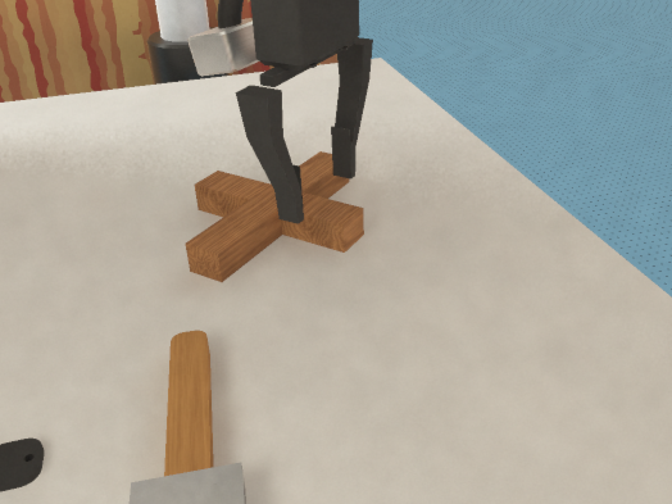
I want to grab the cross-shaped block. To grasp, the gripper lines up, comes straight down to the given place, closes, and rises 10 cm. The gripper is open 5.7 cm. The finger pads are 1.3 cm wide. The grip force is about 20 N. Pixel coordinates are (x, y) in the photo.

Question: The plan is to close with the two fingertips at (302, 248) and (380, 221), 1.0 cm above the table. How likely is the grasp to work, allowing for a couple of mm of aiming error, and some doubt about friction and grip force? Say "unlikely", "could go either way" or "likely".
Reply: could go either way
